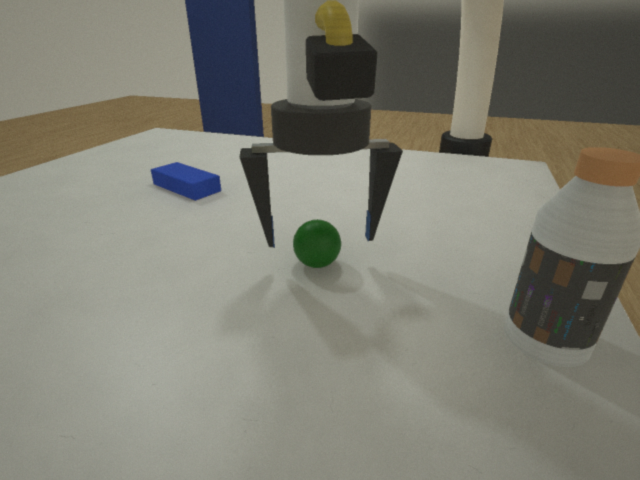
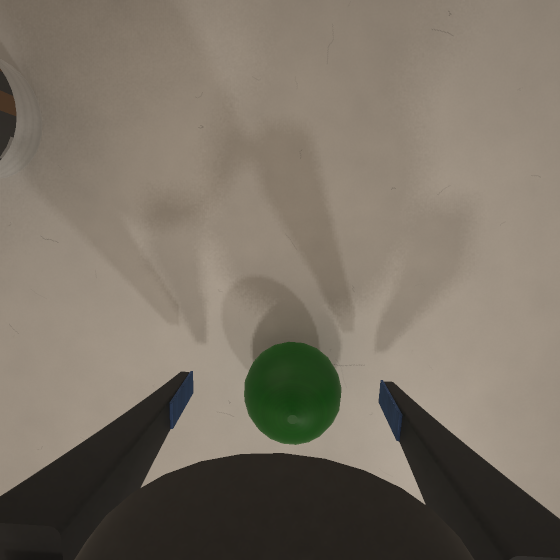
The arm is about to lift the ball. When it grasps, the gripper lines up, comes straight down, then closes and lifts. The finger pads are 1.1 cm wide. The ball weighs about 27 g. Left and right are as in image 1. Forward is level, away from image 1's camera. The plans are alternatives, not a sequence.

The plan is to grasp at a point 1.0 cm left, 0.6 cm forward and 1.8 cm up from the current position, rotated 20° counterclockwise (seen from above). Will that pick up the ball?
No.

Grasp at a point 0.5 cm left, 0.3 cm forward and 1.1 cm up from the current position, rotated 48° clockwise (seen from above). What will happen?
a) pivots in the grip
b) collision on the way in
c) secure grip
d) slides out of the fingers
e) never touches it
d

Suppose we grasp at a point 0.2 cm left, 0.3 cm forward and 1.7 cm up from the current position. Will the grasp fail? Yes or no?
Yes
